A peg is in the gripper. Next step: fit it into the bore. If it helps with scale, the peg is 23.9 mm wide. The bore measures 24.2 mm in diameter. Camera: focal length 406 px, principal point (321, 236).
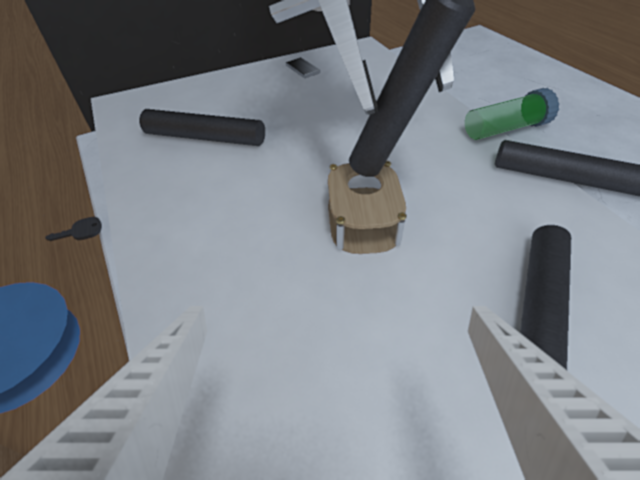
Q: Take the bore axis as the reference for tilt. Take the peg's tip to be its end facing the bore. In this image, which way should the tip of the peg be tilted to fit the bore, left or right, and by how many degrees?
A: Right, 19 degrees

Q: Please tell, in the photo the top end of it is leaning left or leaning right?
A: right

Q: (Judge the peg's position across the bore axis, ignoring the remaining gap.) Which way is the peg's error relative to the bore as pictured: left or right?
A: Left

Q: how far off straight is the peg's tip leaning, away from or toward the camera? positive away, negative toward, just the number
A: +5°
